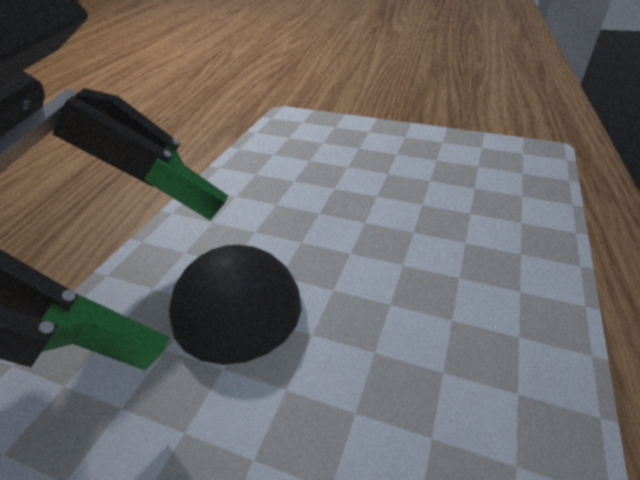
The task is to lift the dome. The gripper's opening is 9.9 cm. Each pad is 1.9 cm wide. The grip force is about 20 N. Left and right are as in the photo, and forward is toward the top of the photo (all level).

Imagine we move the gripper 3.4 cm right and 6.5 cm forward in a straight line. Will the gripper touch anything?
Yes
